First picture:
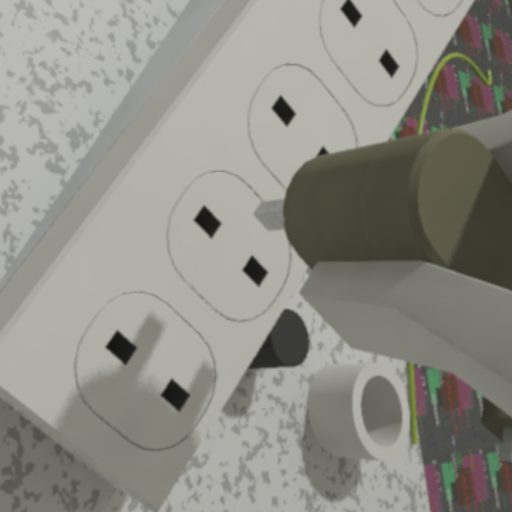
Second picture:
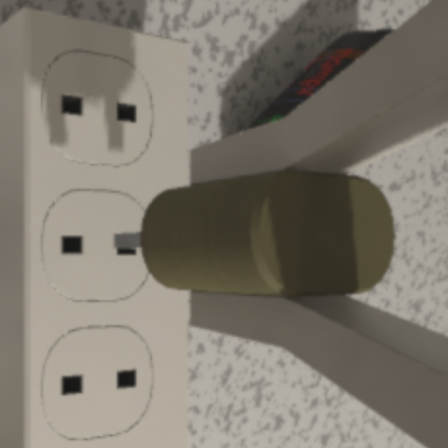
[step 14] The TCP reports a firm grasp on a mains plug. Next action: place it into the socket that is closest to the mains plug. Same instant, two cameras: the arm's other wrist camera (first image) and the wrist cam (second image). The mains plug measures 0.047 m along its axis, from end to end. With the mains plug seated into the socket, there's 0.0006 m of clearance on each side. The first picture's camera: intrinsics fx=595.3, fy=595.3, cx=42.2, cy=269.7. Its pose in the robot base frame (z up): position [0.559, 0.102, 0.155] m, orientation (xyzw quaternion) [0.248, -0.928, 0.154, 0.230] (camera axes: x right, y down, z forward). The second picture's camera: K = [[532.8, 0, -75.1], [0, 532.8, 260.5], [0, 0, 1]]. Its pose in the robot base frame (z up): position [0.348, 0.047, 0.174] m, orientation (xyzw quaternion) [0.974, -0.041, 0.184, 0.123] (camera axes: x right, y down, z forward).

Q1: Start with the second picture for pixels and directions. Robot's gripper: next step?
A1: It's lined up and straight, so push it straight in.
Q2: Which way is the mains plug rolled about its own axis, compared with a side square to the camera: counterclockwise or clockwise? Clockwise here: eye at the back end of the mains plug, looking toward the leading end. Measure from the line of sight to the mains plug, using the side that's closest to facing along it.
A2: Clockwise
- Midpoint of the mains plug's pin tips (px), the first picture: [289, 245]
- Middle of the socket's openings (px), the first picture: [232, 247]
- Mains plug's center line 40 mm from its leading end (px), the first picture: [449, 237]
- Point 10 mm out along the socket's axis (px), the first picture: [256, 245]
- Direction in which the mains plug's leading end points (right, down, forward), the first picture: [-0.38, 0.00, 0.92]
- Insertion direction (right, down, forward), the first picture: [-0.38, 0.00, 0.92]
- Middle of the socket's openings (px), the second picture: [99, 245]
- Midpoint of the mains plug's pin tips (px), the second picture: [152, 241]
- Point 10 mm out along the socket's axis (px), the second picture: [122, 244]
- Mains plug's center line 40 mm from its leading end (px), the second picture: [295, 235]
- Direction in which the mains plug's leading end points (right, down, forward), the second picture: [-0.38, 0.00, 0.93]
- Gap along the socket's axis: 21.8 mm
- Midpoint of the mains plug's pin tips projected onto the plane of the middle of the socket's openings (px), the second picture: [99, 244]
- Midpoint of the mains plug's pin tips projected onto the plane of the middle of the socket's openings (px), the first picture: [231, 248]
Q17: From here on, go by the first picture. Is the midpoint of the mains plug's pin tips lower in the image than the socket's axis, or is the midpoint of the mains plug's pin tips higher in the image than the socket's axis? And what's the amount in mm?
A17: Lower, 0.3 mm
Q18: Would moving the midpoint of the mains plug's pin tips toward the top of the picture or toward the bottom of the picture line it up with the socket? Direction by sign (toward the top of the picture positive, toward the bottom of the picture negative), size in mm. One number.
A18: 0.3
